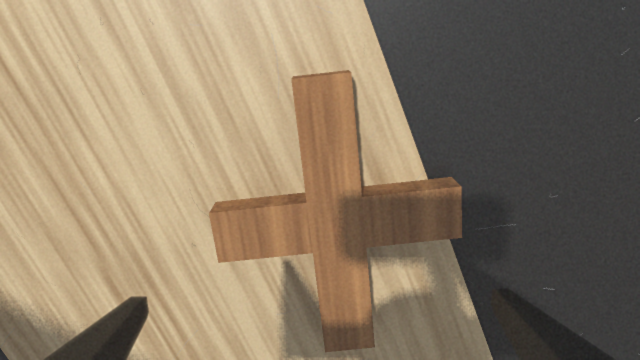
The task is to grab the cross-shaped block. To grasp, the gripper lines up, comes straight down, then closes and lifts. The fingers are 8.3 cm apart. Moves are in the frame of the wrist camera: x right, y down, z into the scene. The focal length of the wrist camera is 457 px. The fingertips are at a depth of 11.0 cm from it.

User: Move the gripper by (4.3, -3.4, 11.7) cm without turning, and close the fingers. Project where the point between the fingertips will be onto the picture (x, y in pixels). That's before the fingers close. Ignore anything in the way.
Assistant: (407, 170)

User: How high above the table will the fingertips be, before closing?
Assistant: 1.0 cm

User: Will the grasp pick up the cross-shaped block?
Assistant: No

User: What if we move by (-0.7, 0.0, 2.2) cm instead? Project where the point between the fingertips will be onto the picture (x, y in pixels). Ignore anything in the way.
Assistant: (296, 280)

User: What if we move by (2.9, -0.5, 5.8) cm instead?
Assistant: (399, 244)

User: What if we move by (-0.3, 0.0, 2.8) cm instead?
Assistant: (308, 275)

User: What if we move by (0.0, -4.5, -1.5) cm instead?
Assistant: (320, 102)
